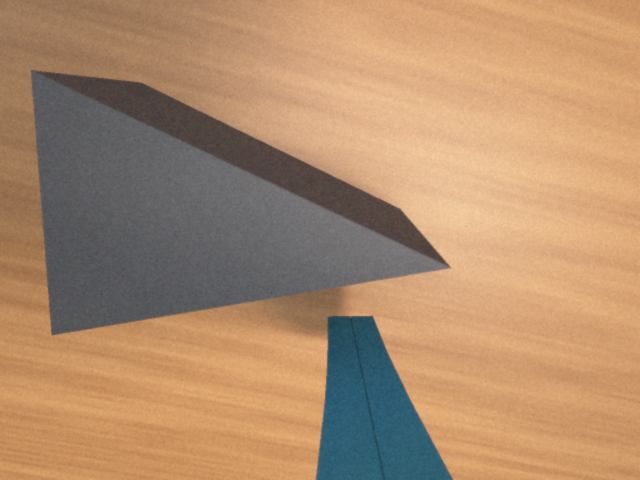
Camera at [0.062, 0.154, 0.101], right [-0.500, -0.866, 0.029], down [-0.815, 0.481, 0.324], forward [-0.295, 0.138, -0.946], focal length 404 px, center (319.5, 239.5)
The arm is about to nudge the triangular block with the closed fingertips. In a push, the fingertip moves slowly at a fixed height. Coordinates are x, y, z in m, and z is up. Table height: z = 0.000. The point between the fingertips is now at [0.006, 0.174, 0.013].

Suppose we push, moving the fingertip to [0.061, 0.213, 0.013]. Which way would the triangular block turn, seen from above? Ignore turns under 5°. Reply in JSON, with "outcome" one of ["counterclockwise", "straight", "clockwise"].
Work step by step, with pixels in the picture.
The push goes from [348, 343] to [84, 243].
In the picture, it goes mostly left.
The center of mass is at [212, 204]. Projected to the push's height, it's at [219, 197].
The push's line passes below the center of mass.
Pushing left, below the center of mass, turns it clockwise.
Answer: {"outcome": "clockwise"}
